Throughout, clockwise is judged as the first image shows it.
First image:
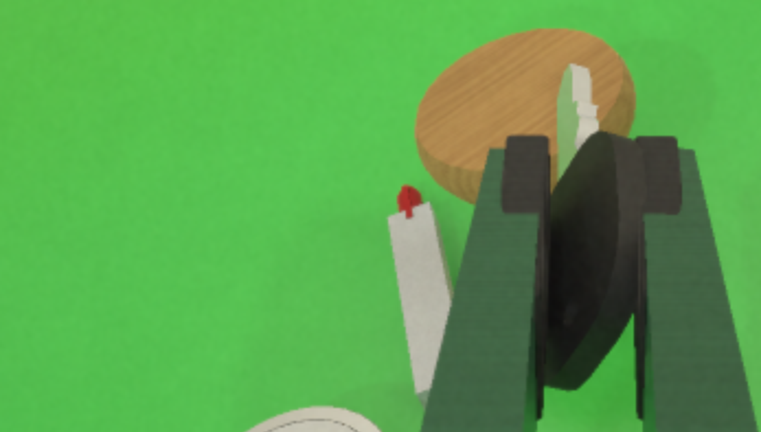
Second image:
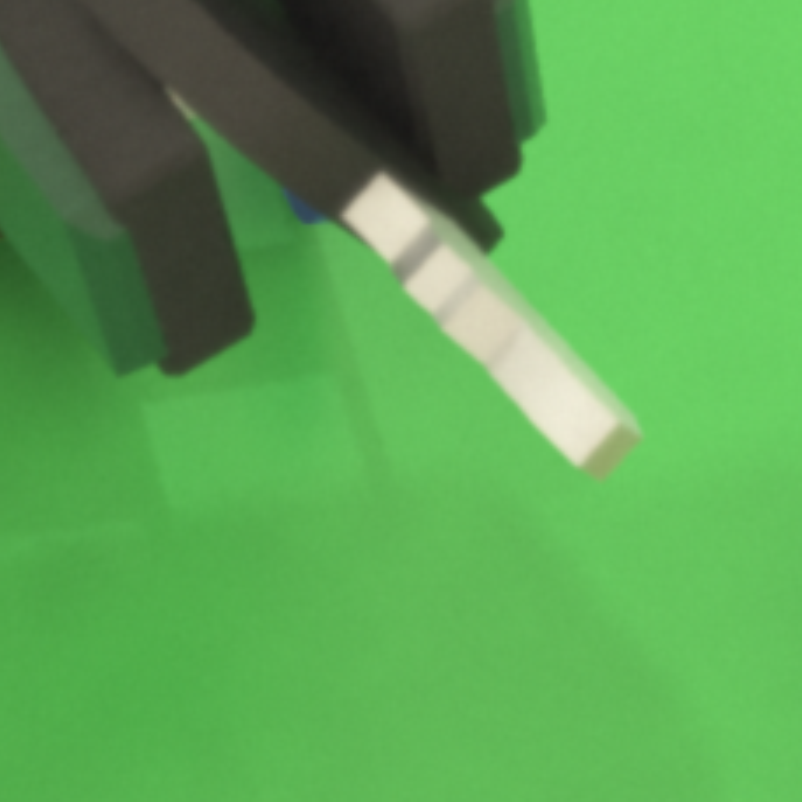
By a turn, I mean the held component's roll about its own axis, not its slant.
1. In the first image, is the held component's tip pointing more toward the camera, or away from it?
away

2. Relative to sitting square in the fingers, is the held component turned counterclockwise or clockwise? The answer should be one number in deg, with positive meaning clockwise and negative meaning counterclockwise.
23.6
